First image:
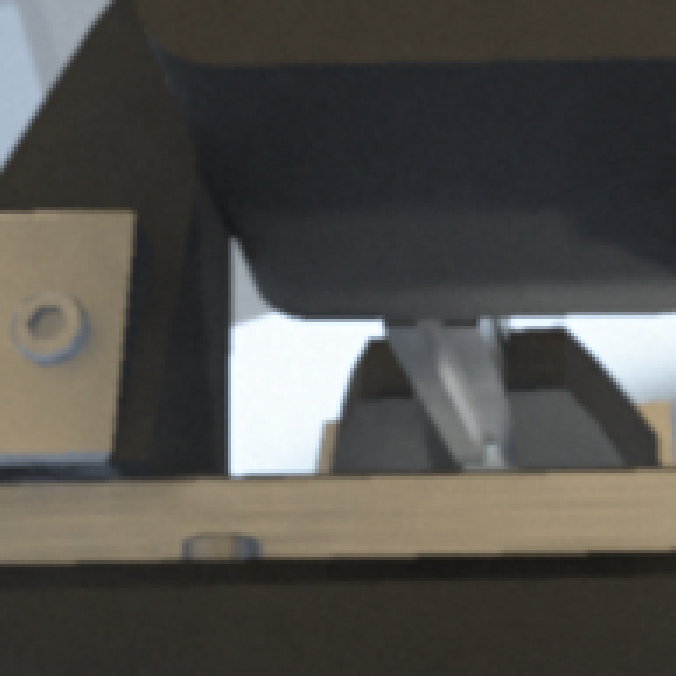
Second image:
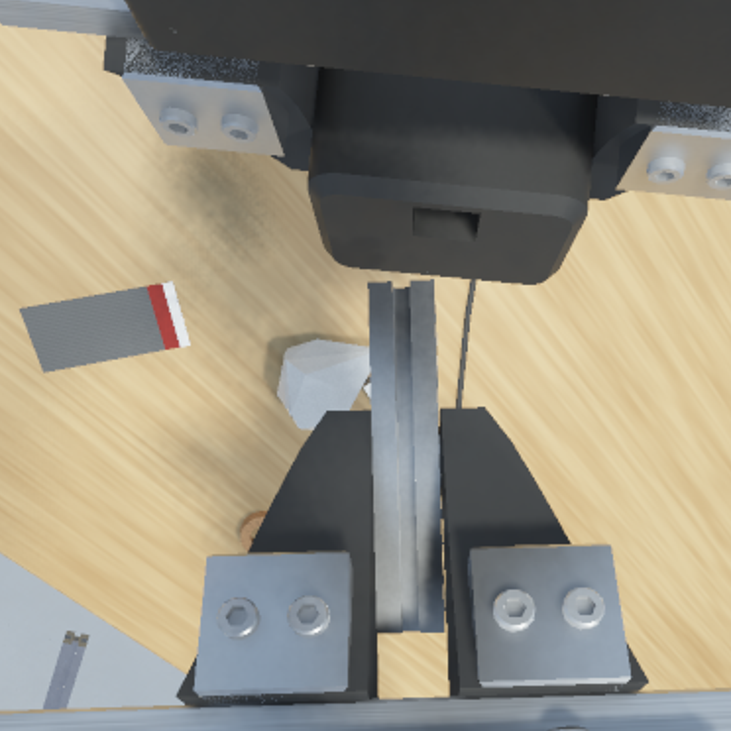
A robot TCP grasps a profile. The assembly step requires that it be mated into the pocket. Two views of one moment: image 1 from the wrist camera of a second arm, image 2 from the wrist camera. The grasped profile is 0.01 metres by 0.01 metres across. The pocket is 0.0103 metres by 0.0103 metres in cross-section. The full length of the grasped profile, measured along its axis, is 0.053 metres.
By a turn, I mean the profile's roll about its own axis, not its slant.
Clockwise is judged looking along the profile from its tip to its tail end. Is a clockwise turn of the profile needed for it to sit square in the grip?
no
